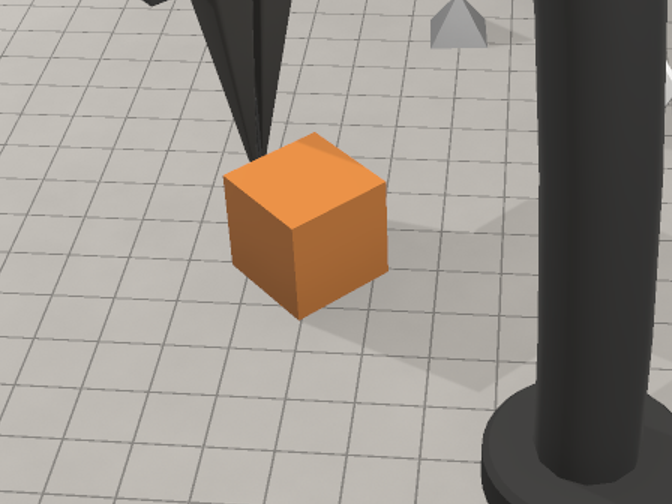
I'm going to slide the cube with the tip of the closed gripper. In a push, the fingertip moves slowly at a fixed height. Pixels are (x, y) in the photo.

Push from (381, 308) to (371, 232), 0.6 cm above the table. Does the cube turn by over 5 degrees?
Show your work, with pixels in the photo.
In the photo, it goes mostly up.
The center of mass is at (307, 224). Projected to the push's height, it's at (309, 259).
The push's line passes right of the center of mass.
Pushing up, right of the center of mass, turns it counterclockwise.
Answer: Yes
